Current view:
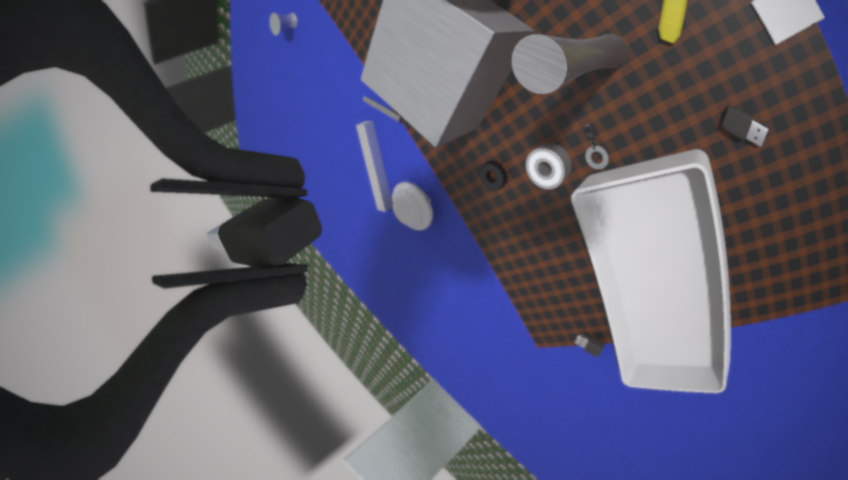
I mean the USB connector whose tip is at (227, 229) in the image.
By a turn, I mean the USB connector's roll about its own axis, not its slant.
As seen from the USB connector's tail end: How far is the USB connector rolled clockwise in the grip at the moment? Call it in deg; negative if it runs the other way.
-28
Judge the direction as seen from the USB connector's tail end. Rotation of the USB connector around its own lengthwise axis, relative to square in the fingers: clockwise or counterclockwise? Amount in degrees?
28° counterclockwise
